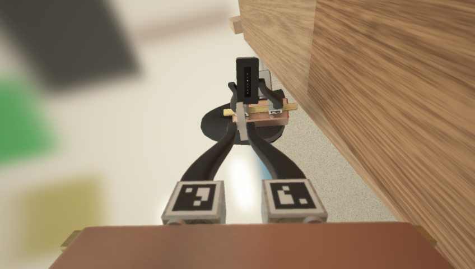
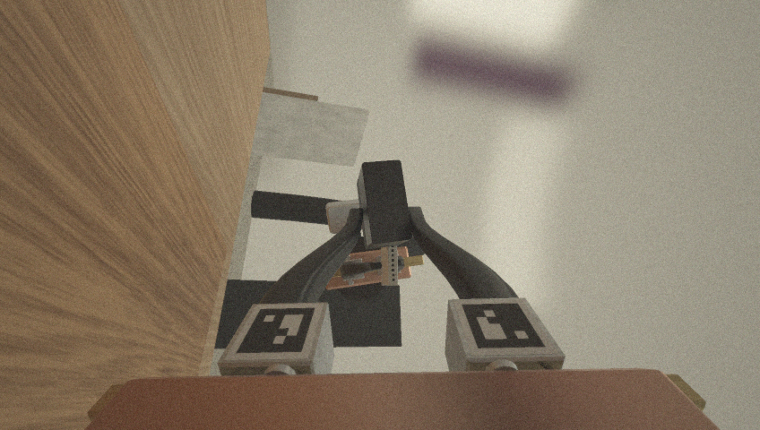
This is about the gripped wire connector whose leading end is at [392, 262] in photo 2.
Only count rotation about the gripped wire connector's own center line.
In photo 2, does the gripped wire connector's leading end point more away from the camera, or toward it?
Toward
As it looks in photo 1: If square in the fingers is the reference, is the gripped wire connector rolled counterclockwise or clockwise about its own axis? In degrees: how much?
7.0° counterclockwise
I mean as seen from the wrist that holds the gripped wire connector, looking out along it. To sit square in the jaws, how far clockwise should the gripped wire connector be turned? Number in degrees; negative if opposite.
+7.0
